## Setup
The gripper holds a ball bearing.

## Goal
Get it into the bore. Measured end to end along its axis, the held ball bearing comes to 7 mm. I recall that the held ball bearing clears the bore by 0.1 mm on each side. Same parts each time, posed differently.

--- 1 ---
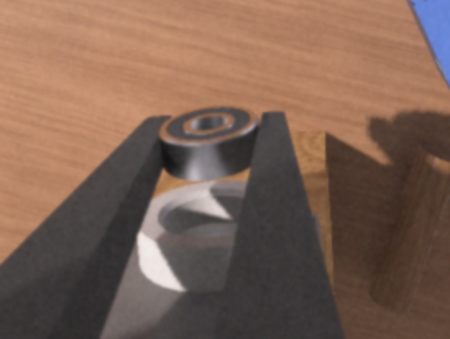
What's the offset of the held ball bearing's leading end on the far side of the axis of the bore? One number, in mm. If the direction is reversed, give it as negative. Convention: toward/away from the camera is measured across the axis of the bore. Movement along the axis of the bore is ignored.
-2.3
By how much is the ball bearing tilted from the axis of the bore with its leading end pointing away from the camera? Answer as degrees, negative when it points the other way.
3
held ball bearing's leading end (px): (213, 157)
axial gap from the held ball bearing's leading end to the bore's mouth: 11.4 mm

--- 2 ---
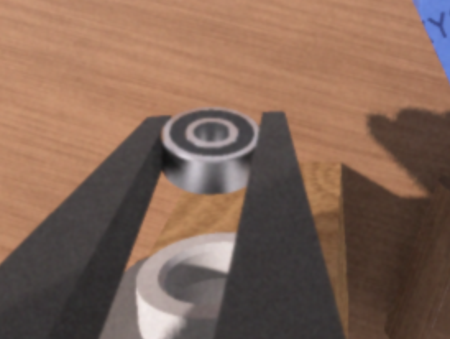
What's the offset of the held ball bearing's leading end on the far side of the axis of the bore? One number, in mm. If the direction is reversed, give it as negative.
4.8
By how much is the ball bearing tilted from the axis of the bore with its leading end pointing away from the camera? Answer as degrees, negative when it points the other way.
13
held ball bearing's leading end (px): (210, 163)
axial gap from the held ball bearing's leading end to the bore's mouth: 18.9 mm

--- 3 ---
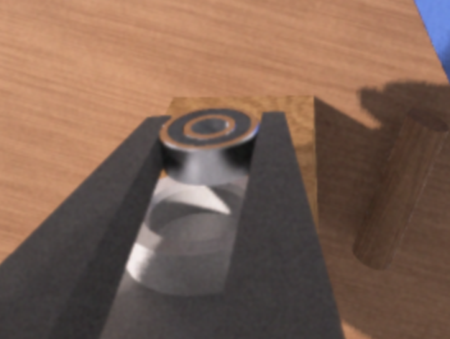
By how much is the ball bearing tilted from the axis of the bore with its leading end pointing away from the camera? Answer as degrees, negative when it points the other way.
0
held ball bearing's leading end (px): (212, 160)
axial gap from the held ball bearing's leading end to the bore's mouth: 9.8 mm

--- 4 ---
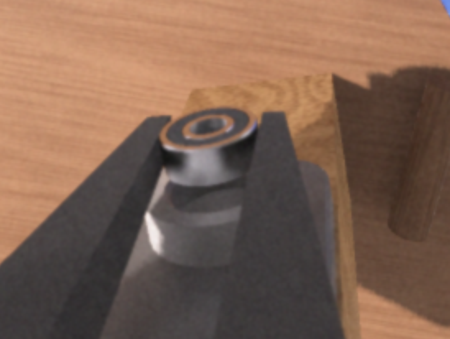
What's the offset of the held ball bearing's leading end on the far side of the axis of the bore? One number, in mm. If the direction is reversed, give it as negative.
0.1
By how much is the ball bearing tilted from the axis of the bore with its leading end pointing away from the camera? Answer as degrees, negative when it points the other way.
0
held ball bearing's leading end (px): (214, 159)
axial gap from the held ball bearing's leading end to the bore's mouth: 4.5 mm

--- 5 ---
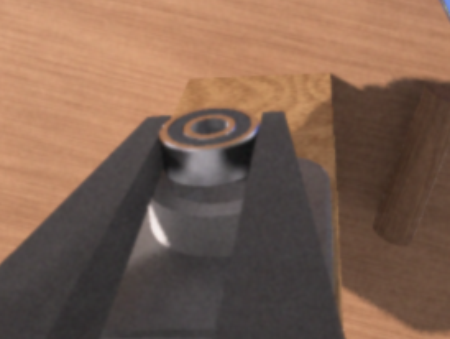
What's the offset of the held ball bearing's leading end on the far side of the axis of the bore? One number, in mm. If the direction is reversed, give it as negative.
-0.8
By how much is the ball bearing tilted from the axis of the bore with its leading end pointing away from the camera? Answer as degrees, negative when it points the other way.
0
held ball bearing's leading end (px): (212, 160)
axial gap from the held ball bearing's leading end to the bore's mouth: 3.4 mm

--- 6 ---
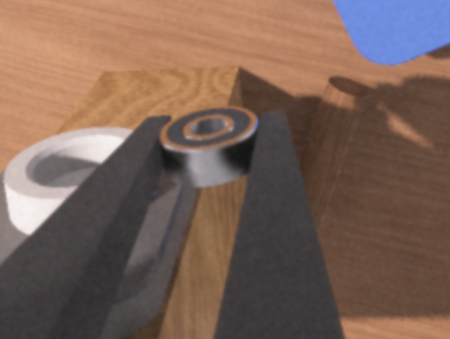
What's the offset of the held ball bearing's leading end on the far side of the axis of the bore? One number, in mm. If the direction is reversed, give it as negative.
-13.3
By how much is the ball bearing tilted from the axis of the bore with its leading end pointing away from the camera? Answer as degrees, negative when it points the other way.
-1
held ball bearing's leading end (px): (213, 160)
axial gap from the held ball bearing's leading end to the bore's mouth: 1.8 mm

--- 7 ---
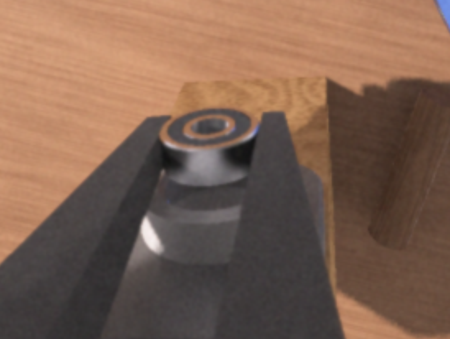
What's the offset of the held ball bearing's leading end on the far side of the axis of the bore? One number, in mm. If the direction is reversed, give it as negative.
0.0
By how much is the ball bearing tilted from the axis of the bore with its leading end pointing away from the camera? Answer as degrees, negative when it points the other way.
0
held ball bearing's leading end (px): (212, 160)
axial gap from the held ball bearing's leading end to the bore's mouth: 4.1 mm

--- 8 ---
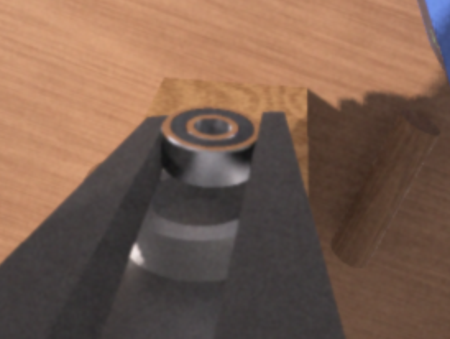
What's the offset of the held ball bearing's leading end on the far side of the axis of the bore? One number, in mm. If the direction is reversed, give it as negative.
3.3
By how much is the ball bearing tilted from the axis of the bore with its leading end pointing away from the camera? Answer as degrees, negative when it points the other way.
0
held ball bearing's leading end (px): (209, 160)
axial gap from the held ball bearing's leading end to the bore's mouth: 4.9 mm
